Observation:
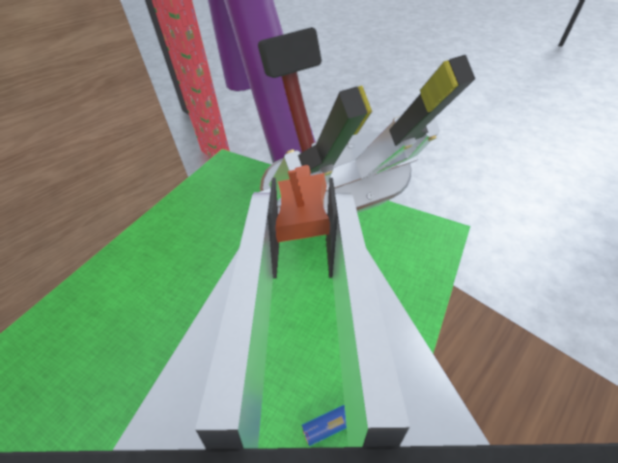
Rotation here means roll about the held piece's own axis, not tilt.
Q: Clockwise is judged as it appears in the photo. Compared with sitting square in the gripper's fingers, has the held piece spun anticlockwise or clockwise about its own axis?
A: anticlockwise
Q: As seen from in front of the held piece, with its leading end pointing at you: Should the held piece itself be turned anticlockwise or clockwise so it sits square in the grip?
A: anticlockwise
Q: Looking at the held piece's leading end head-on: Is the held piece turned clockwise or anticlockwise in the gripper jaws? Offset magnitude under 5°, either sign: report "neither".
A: clockwise
